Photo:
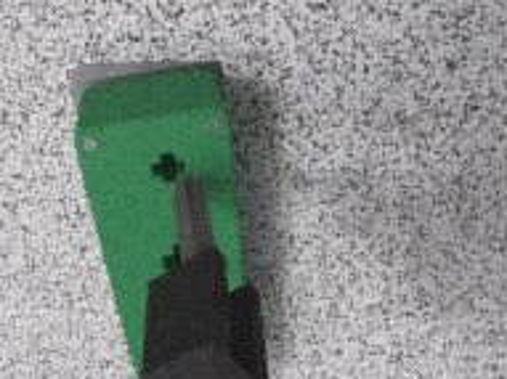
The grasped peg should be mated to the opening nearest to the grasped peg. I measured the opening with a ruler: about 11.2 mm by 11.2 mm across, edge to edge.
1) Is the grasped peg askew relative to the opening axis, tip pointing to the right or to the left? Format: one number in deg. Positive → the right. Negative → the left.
0
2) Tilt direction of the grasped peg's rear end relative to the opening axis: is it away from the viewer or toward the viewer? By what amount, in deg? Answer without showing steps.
0°
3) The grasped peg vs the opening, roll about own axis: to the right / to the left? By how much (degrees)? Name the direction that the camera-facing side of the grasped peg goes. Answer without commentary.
Left, 30°
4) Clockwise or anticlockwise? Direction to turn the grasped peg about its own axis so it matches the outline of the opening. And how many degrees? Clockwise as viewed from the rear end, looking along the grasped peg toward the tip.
Clockwise, 30°
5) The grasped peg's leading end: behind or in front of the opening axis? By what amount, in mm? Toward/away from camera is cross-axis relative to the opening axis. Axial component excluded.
Behind, 7 mm
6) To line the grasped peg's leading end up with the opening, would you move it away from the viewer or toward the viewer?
Toward
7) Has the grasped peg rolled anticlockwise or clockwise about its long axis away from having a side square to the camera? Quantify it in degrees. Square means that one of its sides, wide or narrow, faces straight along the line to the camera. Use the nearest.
Anticlockwise, 30°
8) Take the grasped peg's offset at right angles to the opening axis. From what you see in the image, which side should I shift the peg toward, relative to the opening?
The left
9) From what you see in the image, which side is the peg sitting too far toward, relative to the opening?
The right
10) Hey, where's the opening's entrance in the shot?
[169, 168]
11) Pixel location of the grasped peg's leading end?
[188, 189]
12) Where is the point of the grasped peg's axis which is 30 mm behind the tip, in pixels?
[196, 242]
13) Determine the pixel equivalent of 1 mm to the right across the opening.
3.0
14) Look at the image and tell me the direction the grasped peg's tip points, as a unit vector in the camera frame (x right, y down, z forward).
[-0.09, -0.64, 0.76]
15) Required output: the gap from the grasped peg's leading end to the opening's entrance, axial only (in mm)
3 mm
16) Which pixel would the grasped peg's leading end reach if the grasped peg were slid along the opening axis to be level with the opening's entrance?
[187, 184]
